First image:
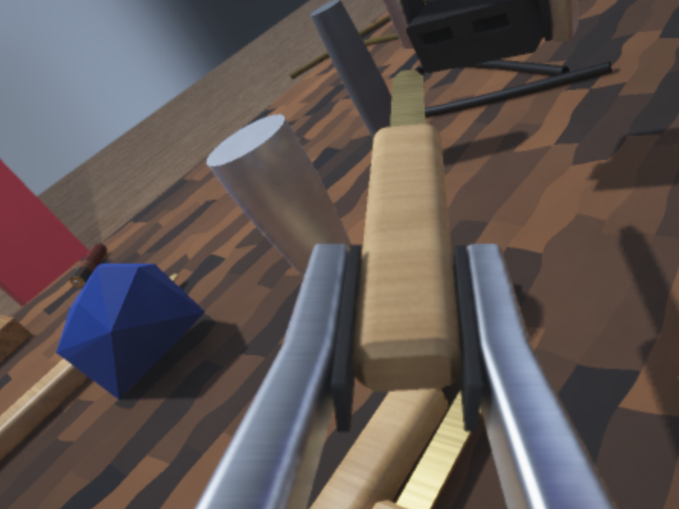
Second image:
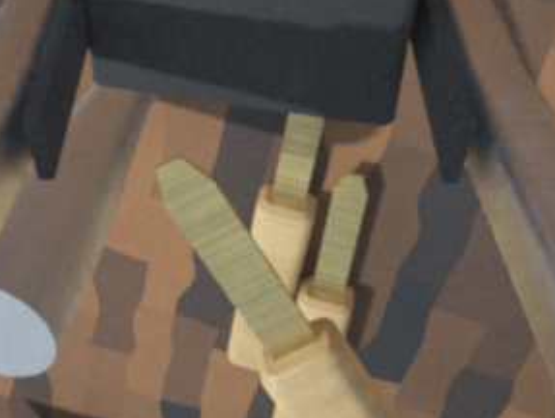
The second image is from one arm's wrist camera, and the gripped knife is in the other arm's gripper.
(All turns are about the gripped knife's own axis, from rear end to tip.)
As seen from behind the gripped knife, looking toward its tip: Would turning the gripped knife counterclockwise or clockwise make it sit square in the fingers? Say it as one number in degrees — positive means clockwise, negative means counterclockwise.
6
